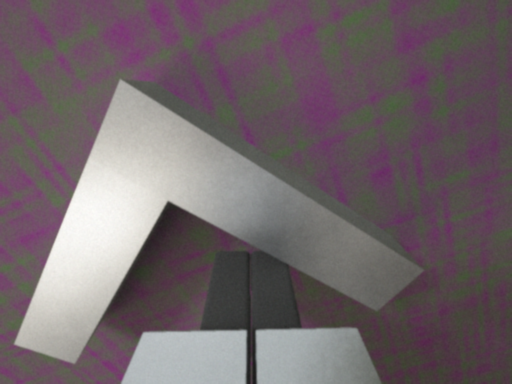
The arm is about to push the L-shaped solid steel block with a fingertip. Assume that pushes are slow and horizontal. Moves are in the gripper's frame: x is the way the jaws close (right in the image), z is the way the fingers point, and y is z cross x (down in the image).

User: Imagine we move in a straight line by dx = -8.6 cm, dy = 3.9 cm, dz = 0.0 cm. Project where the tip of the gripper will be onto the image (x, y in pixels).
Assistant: (55, 341)

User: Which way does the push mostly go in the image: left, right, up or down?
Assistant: left

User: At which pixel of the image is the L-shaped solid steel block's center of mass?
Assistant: (191, 231)

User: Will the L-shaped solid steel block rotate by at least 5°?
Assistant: Yes.
